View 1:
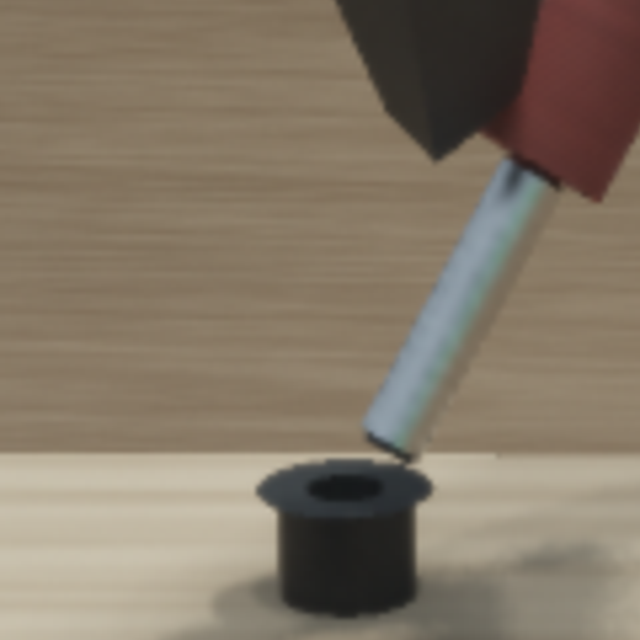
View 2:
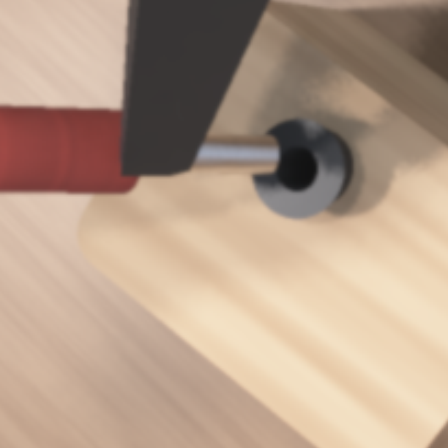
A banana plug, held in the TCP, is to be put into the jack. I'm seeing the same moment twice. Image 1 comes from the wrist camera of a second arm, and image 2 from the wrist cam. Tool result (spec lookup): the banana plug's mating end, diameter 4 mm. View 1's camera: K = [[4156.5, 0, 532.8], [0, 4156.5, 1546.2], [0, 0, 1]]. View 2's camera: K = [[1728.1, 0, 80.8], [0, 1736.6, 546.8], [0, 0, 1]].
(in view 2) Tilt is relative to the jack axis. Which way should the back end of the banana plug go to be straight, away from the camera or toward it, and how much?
Toward the camera, 34 degrees.
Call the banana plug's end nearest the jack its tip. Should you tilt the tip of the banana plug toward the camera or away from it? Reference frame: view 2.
away
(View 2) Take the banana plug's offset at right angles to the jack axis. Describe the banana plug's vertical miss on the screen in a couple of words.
Too far up
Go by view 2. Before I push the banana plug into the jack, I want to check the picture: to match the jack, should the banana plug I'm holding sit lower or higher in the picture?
lower
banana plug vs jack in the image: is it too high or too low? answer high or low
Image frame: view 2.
high
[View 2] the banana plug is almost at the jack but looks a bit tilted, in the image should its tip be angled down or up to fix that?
its tip should be angled up.
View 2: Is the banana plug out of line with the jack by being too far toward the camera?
No
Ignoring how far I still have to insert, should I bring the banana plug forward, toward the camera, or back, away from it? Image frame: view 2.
I should bring it forward.
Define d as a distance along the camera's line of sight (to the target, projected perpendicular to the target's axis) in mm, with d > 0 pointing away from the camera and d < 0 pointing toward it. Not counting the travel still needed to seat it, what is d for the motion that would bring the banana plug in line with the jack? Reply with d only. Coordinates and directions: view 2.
-1.8
